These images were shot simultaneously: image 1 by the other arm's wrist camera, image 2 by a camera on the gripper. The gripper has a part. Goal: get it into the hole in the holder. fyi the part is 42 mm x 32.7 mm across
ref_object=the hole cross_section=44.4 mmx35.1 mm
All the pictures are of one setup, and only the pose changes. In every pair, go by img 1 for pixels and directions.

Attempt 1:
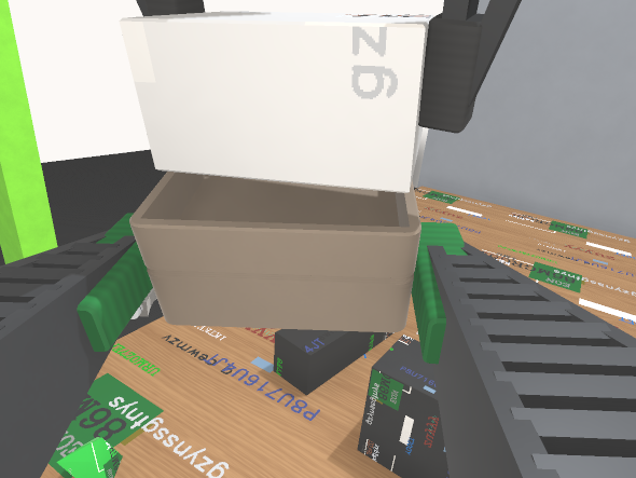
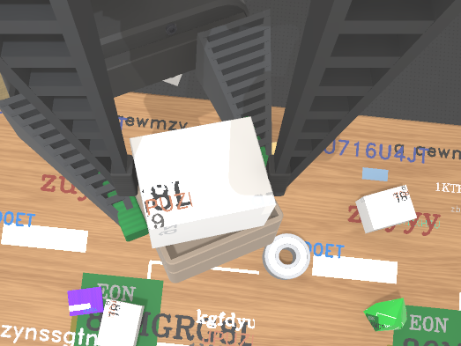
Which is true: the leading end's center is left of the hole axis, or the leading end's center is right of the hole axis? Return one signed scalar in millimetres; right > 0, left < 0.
3

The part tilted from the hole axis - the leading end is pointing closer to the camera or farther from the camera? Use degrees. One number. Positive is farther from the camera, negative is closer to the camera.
-6.3

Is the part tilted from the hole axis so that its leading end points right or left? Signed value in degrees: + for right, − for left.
-0.2

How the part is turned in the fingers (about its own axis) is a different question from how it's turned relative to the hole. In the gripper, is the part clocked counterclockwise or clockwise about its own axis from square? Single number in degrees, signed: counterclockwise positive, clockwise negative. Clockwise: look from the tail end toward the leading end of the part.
13.1

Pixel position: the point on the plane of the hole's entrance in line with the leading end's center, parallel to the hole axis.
(306, 173)

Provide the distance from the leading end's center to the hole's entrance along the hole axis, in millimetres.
5

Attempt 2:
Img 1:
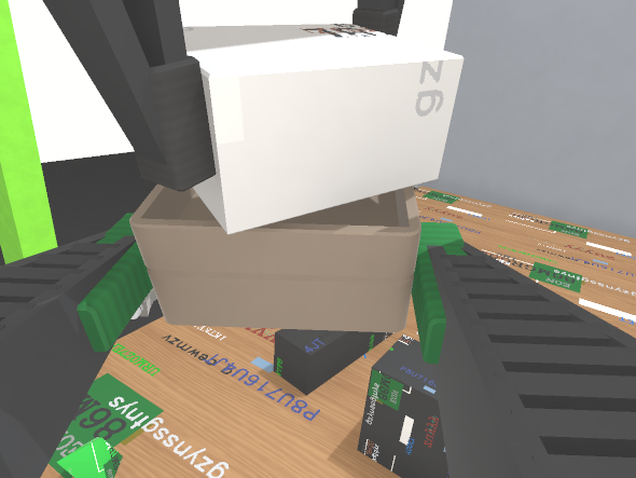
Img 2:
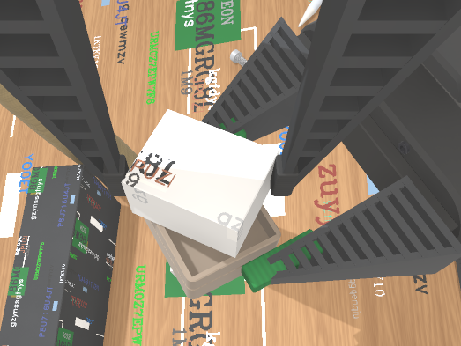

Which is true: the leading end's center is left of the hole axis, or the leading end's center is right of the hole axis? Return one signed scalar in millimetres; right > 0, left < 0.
2

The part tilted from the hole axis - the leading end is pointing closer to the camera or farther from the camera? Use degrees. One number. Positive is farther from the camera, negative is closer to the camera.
-1.6

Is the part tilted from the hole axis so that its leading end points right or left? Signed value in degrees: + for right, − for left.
-3.1

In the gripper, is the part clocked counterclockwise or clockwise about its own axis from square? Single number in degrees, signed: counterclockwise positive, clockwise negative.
-26.5

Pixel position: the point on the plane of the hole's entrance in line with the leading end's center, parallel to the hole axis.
(301, 173)

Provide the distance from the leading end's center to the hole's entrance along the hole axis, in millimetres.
1

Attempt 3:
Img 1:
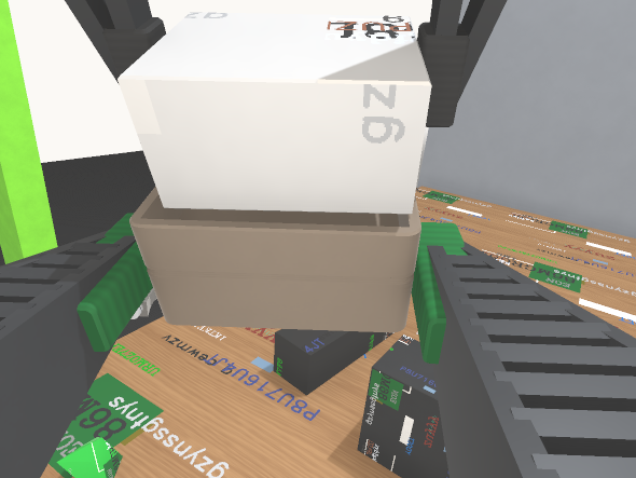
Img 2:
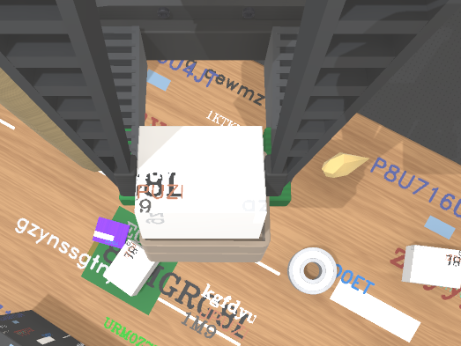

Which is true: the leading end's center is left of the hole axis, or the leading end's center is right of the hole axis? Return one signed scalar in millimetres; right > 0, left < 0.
2

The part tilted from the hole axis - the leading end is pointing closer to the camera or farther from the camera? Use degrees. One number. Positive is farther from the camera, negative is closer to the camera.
5.2

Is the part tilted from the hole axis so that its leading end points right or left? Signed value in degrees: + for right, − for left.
1.0

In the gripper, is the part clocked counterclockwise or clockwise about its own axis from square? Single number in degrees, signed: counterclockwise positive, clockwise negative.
0.0

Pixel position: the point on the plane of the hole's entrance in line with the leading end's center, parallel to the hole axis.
(298, 169)

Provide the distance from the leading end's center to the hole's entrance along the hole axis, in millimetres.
2

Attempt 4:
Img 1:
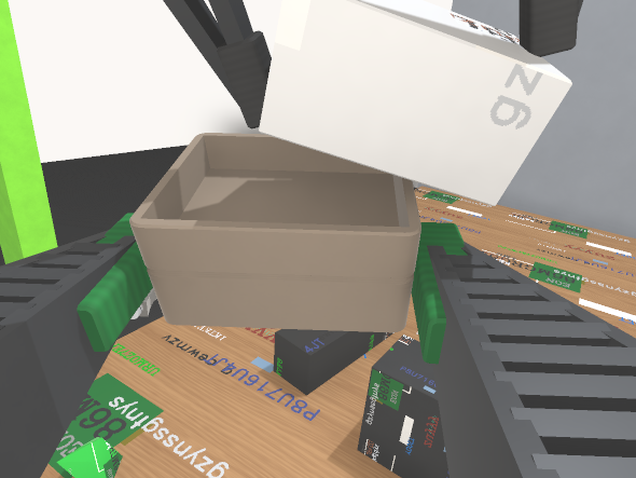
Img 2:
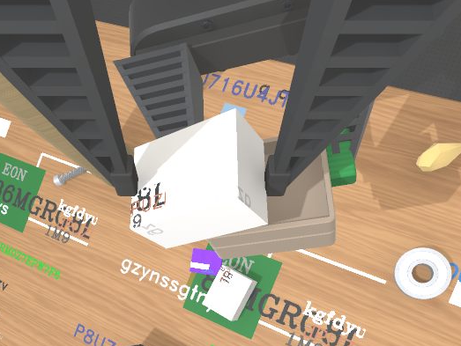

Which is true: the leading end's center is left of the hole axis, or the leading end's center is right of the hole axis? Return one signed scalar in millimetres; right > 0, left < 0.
18

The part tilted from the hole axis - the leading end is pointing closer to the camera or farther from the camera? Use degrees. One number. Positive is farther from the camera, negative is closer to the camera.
1.4

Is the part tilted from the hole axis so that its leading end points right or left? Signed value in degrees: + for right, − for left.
-16.1

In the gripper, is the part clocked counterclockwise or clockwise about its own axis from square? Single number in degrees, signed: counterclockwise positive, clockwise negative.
0.0

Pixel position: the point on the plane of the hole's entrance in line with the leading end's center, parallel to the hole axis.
(378, 162)

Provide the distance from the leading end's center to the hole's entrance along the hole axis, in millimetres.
6
